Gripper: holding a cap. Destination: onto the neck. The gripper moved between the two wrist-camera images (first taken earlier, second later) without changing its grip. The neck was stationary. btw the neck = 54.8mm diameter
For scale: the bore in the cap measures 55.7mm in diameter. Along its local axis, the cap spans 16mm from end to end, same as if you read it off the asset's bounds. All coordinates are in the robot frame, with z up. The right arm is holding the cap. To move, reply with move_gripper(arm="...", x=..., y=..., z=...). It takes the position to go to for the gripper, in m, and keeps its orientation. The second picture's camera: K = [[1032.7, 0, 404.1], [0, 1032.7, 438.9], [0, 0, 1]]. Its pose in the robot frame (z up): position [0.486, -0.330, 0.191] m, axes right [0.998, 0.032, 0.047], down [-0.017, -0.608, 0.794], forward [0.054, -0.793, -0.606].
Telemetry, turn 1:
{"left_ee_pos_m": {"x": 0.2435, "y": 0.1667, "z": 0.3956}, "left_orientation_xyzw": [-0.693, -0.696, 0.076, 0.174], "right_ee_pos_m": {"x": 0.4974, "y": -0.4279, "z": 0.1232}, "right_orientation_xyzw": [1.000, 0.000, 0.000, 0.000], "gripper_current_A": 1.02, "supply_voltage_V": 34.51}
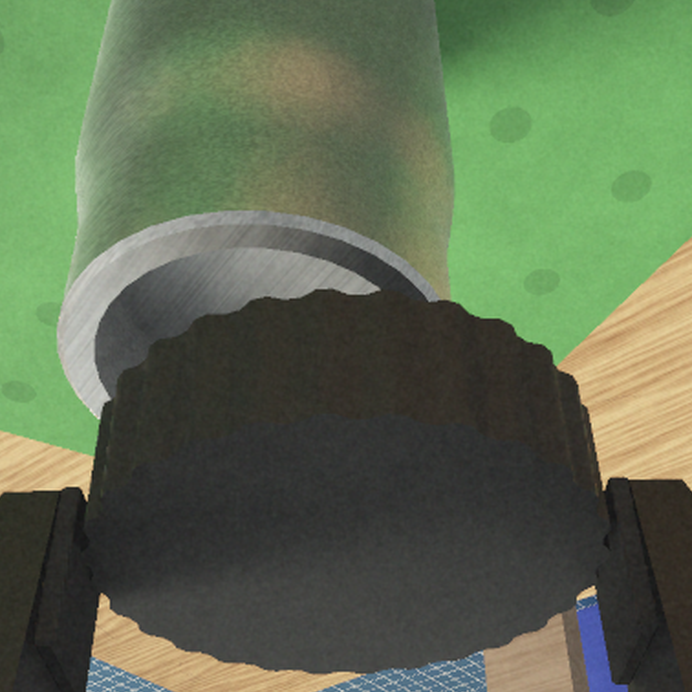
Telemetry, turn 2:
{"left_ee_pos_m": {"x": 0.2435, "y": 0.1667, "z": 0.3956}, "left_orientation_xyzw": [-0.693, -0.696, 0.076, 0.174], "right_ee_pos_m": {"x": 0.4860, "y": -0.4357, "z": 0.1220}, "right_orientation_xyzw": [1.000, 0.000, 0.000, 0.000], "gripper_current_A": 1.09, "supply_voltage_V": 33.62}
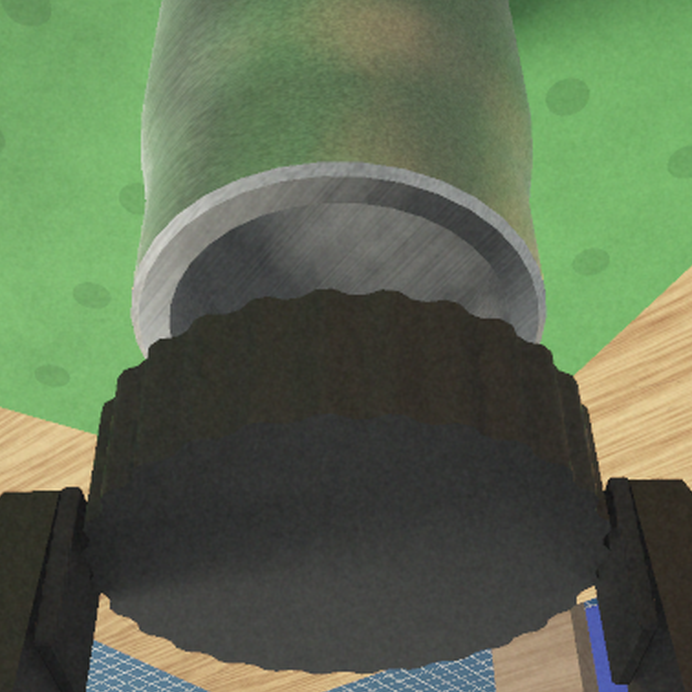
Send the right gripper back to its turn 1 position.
move_gripper(arm="right", x=0.4974, y=-0.4279, z=0.1232)

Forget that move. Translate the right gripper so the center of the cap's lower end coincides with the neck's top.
move_gripper(arm="right", x=0.4854, y=-0.4311, z=0.1052)
